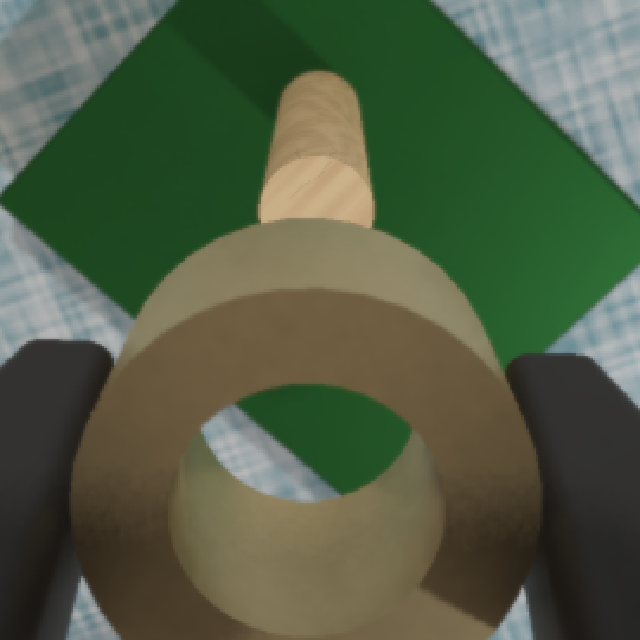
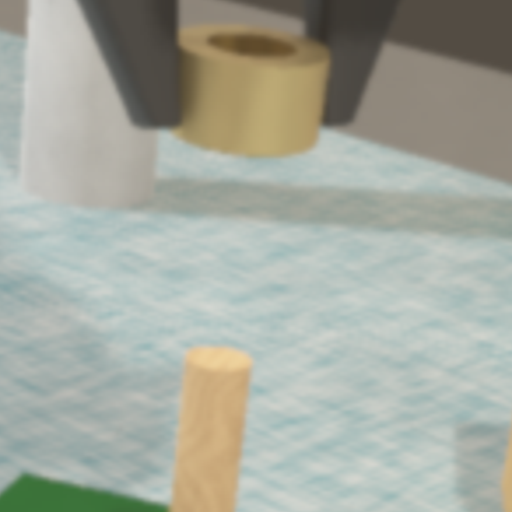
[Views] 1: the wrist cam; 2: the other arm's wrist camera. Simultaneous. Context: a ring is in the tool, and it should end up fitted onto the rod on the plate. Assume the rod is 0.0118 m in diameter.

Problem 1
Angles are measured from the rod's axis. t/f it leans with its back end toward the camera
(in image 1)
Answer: true
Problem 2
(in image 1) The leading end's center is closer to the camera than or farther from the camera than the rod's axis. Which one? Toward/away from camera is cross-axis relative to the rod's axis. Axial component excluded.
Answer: farther
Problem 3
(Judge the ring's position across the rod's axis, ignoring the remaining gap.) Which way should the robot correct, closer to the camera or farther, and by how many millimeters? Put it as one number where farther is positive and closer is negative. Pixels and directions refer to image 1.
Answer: -1.0 mm
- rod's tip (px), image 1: (316, 211)
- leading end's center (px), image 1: (307, 399)
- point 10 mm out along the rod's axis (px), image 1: (315, 243)
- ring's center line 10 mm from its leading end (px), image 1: (307, 470)
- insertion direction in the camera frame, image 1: [-0.01, -0.26, 0.97]
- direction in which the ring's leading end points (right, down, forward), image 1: [-0.02, -0.20, 0.98]
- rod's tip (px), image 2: (218, 358)
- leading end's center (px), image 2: (241, 133)
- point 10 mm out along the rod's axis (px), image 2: (224, 303)
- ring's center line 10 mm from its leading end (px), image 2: (248, 74)
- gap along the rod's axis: 39.3 mm
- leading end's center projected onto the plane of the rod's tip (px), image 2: (217, 356)
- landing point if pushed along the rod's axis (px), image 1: (313, 221)
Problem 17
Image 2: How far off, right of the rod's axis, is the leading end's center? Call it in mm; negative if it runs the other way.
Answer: -0.2
